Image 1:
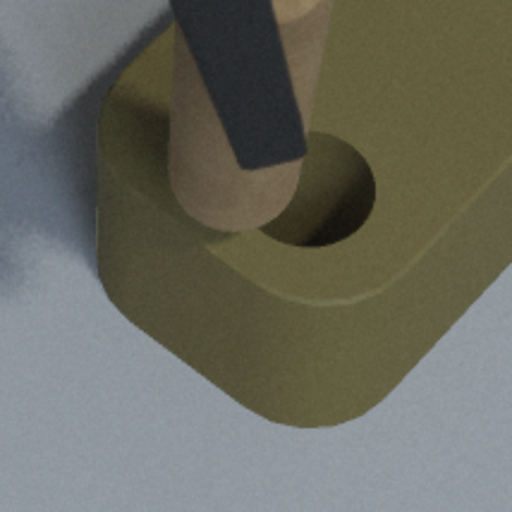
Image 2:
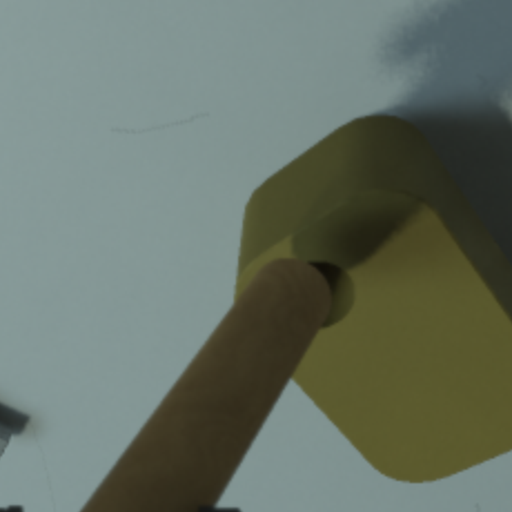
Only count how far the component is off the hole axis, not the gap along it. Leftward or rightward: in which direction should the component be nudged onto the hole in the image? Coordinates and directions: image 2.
Rightward

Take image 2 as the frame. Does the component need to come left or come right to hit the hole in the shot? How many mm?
Right, 3.7 mm

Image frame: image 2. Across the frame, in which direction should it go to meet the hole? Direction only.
right

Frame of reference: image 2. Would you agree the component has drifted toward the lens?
Yes

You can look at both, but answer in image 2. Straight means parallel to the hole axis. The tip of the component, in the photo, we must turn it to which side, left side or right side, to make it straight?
left

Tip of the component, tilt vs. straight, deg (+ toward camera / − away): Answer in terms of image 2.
-5°

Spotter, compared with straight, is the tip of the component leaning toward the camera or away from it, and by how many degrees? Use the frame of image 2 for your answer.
Away from the camera, 5°

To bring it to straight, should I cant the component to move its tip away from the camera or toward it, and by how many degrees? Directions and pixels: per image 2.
Tip toward the camera, 5°
